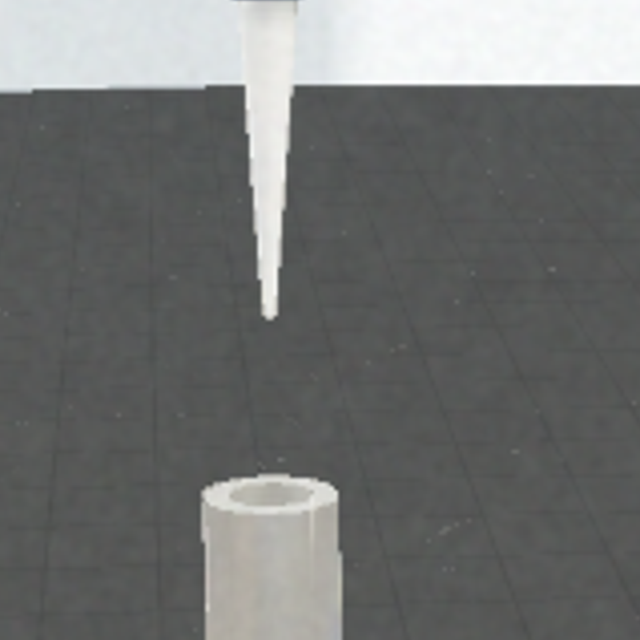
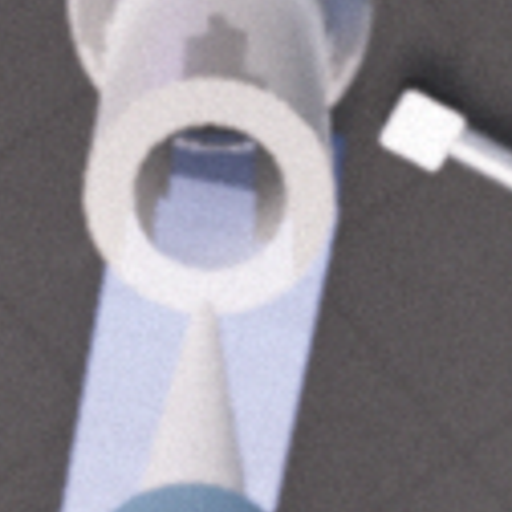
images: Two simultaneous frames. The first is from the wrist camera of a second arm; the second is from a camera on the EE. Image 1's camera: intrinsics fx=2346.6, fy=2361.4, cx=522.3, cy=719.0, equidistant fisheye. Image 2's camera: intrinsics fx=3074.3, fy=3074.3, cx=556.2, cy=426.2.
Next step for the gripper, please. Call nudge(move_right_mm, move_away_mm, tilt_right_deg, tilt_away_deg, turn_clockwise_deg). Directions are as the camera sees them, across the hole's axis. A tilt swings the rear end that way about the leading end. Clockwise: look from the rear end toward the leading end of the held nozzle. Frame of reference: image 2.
nudge(-0.2, -0.1, 0, 0, 0)
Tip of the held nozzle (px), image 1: (269, 316)
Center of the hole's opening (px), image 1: (270, 494)
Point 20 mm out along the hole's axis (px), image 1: (268, 352)
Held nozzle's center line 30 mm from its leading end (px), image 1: (268, 95)
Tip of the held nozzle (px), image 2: (205, 310)
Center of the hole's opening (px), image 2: (209, 197)
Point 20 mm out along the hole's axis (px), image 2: (204, 284)
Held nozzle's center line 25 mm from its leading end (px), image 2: (197, 449)
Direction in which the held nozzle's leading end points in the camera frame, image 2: [-0.09, -0.38, 0.92]
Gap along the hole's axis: 2.50 cm
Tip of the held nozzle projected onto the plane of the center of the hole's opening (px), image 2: (211, 198)
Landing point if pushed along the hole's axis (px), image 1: (271, 494)
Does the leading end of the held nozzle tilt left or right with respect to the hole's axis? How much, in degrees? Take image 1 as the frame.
0 deg
